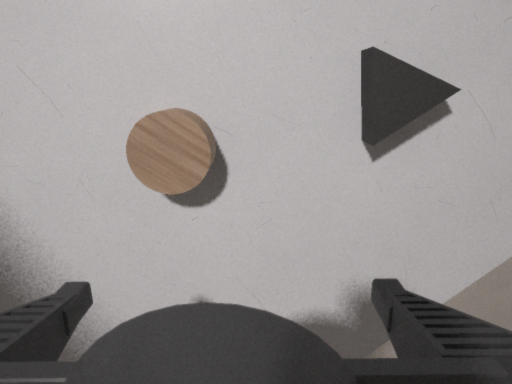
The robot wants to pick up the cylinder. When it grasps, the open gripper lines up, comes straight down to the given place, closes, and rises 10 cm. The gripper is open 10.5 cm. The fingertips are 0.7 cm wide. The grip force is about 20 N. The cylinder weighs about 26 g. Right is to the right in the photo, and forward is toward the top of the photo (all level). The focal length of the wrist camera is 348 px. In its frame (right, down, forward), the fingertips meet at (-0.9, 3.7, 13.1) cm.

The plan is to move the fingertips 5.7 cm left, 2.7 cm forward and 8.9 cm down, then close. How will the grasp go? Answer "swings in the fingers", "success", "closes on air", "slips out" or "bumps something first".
success

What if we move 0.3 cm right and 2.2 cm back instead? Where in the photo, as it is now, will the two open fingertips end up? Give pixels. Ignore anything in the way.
(106, 341) and (372, 339)

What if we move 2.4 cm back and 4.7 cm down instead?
(138, 282) and (338, 280)

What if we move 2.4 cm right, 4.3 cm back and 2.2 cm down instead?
(176, 346) and (397, 343)
